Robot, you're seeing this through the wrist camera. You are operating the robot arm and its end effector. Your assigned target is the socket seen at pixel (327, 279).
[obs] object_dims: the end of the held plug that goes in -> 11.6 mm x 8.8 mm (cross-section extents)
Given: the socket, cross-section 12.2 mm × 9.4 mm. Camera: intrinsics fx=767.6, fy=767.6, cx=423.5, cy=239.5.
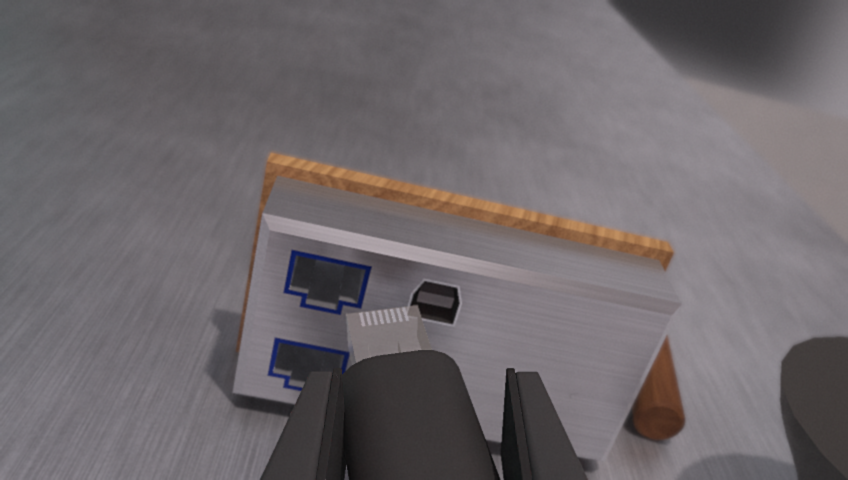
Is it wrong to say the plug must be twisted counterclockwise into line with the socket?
Yes

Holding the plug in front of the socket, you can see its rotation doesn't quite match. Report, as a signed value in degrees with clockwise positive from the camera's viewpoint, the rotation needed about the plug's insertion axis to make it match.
+14 degrees

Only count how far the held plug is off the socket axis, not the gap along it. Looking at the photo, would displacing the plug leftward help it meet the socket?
Yes

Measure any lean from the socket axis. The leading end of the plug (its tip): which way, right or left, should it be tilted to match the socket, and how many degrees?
Right, 12°
